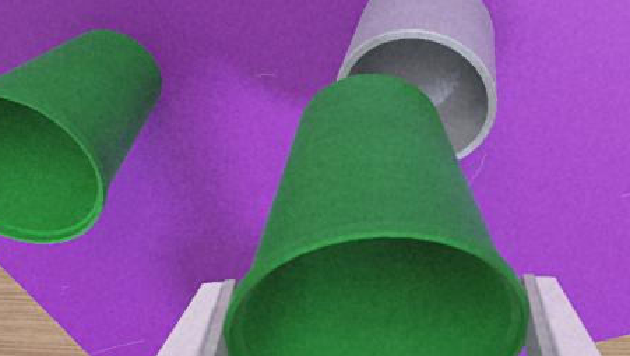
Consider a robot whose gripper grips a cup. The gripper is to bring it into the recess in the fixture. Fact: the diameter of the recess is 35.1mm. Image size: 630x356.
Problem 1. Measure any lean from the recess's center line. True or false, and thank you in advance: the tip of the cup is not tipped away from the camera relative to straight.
True

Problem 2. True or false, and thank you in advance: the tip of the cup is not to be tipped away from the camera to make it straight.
False

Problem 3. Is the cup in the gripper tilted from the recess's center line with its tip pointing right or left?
left

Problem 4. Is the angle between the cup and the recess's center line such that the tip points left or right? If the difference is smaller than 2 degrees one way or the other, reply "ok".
left
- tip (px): x=369, y=132
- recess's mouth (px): x=414, y=103
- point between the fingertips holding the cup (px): x=380, y=296
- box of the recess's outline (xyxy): [342, 38, 487, 162]
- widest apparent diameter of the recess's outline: 146 px
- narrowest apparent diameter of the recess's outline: 123 px
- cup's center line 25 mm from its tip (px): x=373, y=217
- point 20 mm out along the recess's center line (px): x=406, y=153

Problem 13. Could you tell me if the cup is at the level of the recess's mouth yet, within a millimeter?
no
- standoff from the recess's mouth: 13.7 mm
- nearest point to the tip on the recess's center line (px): x=409, y=136
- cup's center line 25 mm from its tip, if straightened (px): x=349, y=209
